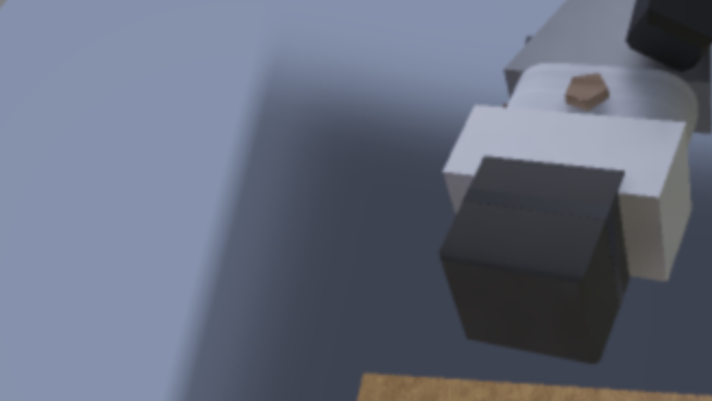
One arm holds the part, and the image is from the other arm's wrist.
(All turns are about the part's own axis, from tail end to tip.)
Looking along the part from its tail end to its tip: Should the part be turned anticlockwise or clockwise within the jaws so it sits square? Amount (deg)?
Anticlockwise, 30°

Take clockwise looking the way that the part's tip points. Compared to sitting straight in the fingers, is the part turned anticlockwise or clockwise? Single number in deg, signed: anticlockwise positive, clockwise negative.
-30

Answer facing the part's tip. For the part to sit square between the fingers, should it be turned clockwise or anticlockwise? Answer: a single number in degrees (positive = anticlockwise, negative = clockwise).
-30

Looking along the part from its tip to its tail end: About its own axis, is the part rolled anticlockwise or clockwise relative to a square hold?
Anticlockwise
